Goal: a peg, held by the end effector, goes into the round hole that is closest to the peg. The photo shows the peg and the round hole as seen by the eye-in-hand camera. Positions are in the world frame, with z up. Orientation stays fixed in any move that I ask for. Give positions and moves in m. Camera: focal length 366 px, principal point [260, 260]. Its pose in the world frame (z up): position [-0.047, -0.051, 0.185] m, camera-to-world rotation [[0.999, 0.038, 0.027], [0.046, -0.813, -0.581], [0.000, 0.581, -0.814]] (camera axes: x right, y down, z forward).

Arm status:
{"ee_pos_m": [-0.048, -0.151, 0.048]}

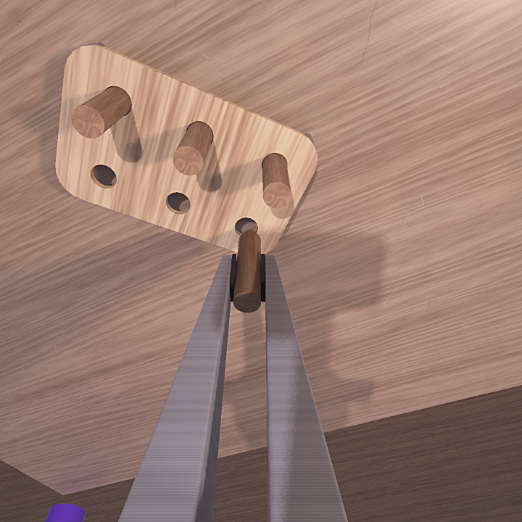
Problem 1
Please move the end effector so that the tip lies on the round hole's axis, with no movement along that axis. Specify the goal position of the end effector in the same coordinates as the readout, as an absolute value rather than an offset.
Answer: [-0.050, -0.148, 0.048]

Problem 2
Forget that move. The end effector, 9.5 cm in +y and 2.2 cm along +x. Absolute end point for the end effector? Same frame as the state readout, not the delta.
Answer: [-0.026, -0.056, 0.048]
